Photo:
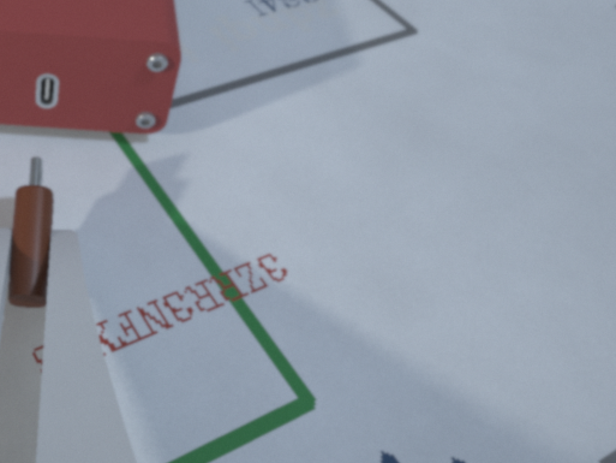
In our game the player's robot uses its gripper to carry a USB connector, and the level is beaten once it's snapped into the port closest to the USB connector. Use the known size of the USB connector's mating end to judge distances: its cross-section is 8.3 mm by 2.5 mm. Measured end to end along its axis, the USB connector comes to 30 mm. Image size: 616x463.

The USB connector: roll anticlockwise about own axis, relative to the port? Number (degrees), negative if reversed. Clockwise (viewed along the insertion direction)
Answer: +3

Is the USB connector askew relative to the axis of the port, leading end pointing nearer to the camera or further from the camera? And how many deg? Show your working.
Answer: If it were straight, the USB connector would be seen about 48° from end-on
It's seen about 66° from end-on
Its back end leans 66 - 48 = 18° further from the camera, so its leading end points nearer to the camera
So: nearer, 18 degrees

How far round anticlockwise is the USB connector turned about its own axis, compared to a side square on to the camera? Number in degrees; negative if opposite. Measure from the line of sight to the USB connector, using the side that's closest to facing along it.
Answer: +3
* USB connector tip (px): (37,164)
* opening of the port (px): (47,91)
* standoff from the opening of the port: 23.6 mm
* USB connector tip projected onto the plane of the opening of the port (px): (42,90)
